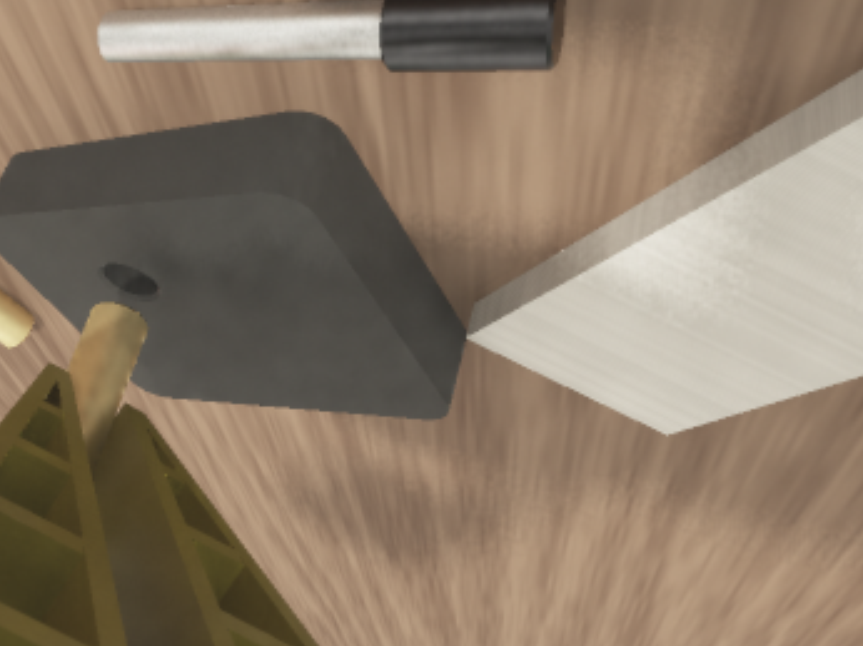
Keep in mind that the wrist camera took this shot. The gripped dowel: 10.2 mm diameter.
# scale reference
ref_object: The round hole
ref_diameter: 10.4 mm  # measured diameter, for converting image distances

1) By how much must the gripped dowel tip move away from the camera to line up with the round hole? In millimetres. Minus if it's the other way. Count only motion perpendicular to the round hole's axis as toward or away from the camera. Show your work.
Leading end at (120, 317), round hole at (128, 282)
Gap along the axis ≈ 8.0 mm
Pushed straight in, it lands at (137, 278)
Its miss has a component of 7.0 px nearer to the camera
Scale that way ≈ 2.56 px/mm
Offset = 7.0 / 2.56 = 2.7 mm
Answer: 2.7

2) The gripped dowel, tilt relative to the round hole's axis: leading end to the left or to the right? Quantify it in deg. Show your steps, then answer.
Leading end at (120, 317)
10 mm back along its center line: (101, 366)
If it were straight, that would be at (99, 367)
The difference has a component of 1.2 px to the right
At about 6.03 px/mm, that's 1.2 / 6.03 = 0.2 mm
Its back end leans asin(0.2 / 10) = 1° that way, so its leading end points to the left
Answer: 1° left
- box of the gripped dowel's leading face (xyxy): [96, 301, 145, 332]
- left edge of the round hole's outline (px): (101, 271)
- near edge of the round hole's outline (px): (134, 270)
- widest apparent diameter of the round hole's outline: 58 px
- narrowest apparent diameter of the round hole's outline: 26 px
